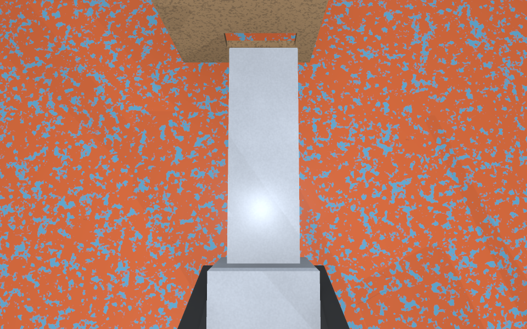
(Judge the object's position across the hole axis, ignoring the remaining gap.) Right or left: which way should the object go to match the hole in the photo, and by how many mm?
Left, 1.2 mm

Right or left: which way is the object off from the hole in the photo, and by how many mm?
Right, 1.2 mm

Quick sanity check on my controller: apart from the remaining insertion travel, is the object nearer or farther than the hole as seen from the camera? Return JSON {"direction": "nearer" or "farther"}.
{"direction": "nearer"}

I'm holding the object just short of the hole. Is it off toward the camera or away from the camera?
It's off toward the camera.
